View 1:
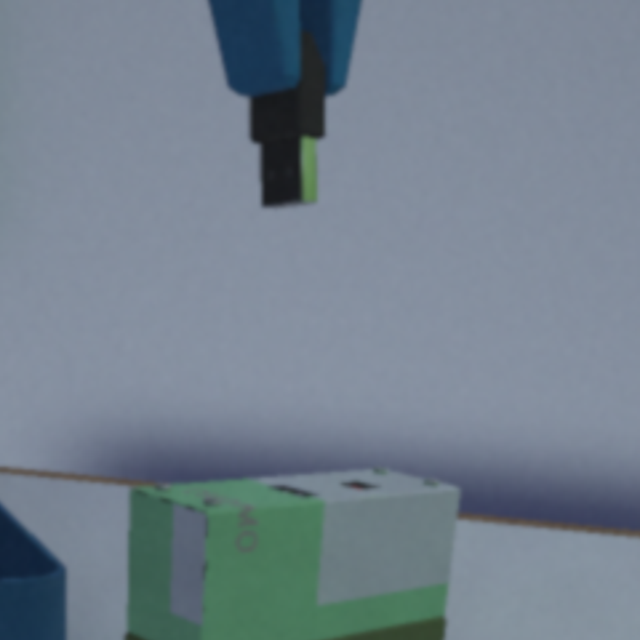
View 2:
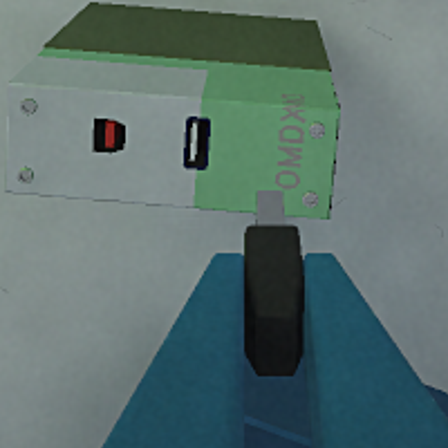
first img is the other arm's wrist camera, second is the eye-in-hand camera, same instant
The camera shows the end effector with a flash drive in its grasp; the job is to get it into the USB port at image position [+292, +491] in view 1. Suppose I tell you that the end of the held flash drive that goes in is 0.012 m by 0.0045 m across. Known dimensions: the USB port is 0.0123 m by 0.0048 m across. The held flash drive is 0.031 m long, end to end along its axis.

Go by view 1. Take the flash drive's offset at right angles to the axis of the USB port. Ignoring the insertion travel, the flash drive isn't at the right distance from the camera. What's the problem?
It's too close to the camera.
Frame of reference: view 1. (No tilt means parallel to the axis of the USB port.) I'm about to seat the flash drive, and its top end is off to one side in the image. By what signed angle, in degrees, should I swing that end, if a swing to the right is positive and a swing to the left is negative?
5°
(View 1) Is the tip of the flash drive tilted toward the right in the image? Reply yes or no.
yes
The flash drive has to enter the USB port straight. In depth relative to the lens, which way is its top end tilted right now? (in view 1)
Away from the lens
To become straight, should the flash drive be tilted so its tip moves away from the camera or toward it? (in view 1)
It should be tilted so its tip moves away from the camera.
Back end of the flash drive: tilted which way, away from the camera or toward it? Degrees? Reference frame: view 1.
Away from the camera, 3°
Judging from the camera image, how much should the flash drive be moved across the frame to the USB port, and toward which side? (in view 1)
5.1 mm toward the right
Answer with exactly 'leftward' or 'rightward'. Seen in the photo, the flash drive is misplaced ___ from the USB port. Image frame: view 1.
leftward
